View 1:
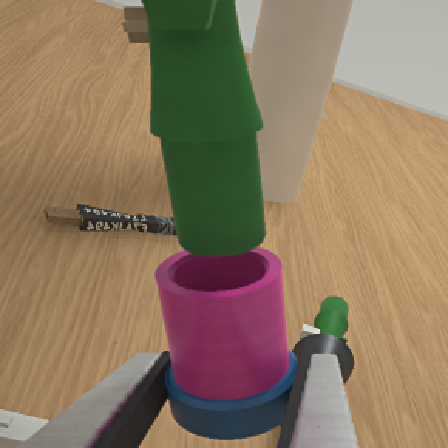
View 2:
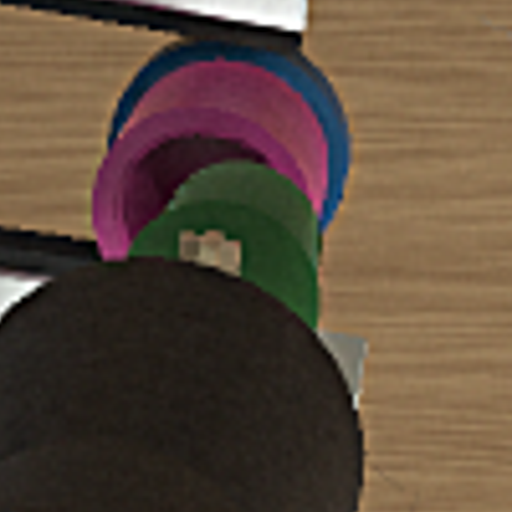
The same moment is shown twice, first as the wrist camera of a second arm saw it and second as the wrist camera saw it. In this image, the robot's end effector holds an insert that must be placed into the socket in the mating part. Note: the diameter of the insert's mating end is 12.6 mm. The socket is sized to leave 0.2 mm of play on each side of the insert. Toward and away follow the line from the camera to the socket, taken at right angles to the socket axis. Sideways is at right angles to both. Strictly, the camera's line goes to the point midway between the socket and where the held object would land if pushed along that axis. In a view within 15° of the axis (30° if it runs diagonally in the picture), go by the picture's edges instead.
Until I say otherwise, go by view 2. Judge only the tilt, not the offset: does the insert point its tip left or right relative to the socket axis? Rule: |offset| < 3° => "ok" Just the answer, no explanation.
ok
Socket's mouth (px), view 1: [219, 268]
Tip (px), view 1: [222, 239]
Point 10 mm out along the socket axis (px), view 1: [210, 200]
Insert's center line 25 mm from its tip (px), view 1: [197, 50]
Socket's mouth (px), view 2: [202, 216]
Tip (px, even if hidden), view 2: [243, 237]
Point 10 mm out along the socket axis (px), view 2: [186, 253]
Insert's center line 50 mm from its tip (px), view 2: [152, 475]
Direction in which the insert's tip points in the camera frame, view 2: [-0.02, -0.43, 0.90]
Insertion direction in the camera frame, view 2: [-0.02, -0.44, 0.90]
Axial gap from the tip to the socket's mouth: 2.9 mm
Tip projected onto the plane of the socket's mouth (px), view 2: [246, 227]
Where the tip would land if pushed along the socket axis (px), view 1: [225, 257]
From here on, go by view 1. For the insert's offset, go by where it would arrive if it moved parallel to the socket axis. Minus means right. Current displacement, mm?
-1.0 mm
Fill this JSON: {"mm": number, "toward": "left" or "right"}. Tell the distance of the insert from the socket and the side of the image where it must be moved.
{"mm": 1.0, "toward": "left"}
